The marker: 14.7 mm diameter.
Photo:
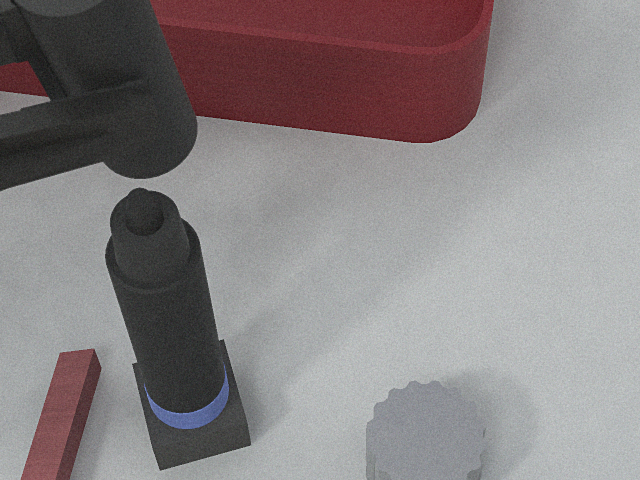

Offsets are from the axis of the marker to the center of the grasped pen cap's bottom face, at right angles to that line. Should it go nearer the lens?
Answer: Yes
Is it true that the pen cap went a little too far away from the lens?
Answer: Yes
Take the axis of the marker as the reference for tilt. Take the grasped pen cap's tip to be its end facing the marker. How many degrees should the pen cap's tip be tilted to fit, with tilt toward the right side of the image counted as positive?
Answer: -7°
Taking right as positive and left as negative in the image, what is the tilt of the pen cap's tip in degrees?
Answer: 7°
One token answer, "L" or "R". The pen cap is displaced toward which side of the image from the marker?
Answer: R
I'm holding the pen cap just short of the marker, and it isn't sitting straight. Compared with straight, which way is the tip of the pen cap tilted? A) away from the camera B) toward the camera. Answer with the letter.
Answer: A
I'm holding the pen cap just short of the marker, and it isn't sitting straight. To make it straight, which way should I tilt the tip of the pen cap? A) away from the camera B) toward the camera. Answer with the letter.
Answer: B
